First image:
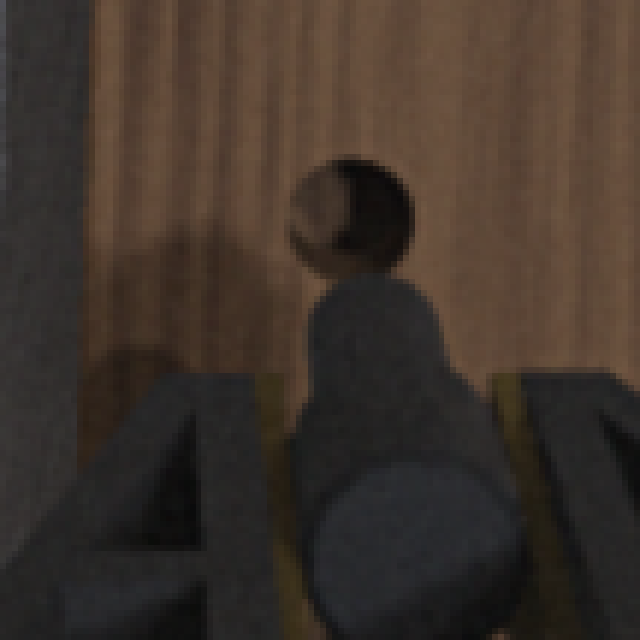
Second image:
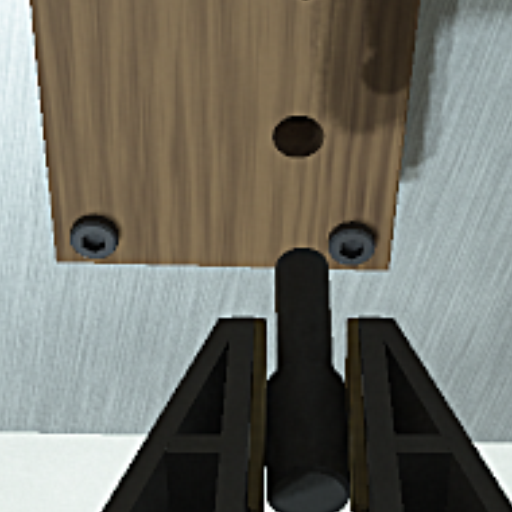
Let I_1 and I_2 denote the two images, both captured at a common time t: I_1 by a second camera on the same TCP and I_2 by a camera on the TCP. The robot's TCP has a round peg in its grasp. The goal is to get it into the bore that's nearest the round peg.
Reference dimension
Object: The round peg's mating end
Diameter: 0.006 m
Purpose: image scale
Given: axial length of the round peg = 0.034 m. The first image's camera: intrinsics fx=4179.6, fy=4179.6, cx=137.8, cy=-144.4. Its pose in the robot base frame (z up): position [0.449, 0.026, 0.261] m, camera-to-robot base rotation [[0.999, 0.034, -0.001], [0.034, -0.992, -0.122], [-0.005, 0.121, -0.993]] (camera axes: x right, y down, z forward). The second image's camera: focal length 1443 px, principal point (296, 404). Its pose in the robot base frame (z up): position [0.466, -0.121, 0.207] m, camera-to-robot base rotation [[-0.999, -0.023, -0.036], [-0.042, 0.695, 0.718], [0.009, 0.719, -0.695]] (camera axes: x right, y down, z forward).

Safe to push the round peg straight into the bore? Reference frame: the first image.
Yes. It's lined up and straight, so guide it straight in.
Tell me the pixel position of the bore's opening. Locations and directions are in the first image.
(351, 221)
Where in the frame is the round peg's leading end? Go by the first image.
(372, 337)
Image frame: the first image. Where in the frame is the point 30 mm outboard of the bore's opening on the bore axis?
(383, 369)
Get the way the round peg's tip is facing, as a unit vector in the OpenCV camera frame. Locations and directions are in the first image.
[0.01, -0.12, 0.99]
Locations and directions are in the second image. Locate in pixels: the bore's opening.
(298, 136)
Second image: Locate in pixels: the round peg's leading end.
(301, 265)
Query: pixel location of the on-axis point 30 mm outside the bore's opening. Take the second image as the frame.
(301, 299)
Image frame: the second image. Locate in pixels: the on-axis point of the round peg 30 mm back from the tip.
(307, 466)
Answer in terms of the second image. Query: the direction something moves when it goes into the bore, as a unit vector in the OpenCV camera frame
[-0.01, -0.72, 0.70]
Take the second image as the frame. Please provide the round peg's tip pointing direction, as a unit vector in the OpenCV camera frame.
[-0.02, -0.72, 0.70]
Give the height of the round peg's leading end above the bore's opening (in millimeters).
24.3 mm
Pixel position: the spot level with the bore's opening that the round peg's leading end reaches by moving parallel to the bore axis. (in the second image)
(299, 137)
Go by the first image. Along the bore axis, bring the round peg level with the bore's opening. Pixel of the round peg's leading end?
(347, 220)
